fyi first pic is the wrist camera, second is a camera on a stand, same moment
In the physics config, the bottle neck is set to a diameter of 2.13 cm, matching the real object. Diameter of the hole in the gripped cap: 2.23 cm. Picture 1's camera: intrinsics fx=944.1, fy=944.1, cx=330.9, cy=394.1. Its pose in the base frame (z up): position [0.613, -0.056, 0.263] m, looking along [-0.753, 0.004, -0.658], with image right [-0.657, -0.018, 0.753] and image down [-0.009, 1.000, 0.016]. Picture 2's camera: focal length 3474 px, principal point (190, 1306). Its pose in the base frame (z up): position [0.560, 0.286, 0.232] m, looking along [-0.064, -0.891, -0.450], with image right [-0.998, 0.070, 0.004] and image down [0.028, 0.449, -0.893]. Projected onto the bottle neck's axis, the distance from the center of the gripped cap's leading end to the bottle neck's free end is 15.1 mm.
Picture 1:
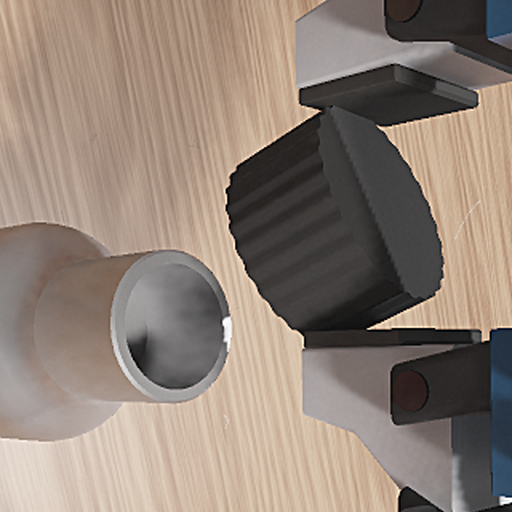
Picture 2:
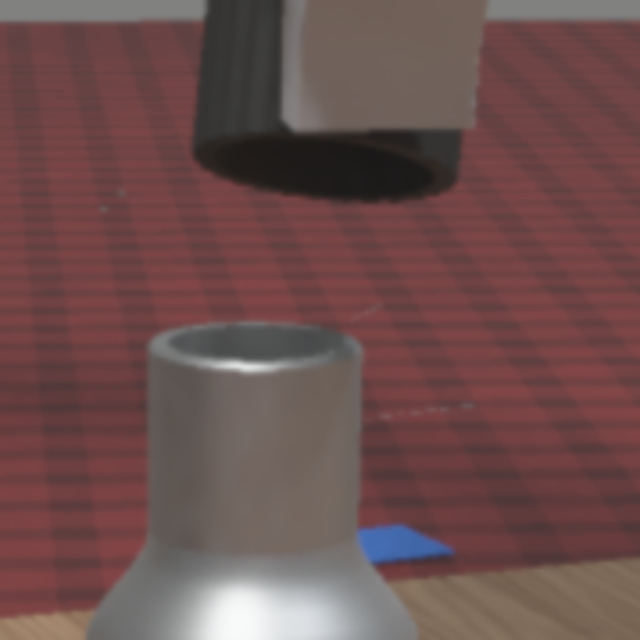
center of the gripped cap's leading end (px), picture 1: (295, 251)
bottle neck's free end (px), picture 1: (176, 326)
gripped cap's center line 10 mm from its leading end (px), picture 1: (355, 218)
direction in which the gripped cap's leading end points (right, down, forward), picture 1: [-0.78, 0.36, 0.51]
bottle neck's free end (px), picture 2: (255, 342)
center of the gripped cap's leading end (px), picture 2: (324, 168)
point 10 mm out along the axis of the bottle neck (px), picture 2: (256, 239)
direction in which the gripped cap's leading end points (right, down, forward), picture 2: [-0.10, 0.99, 0.08]
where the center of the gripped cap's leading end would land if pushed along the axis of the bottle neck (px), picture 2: (321, 322)
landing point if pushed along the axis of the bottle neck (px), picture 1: (219, 260)
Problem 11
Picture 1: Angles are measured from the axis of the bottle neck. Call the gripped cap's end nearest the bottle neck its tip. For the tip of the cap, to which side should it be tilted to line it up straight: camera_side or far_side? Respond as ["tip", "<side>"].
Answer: ["tip", "far_side"]
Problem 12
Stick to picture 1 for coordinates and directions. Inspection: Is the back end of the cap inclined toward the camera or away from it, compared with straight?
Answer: The back end is inclined 11.2° away from the camera.
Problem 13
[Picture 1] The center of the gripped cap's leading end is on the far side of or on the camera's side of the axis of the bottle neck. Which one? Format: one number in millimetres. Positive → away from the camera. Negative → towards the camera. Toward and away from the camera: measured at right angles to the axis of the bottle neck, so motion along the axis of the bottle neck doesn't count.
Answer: 9
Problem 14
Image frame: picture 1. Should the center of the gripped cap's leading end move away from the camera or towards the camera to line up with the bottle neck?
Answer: towards
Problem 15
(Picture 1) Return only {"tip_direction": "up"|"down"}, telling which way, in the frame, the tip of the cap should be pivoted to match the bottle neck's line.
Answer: {"tip_direction": "up"}
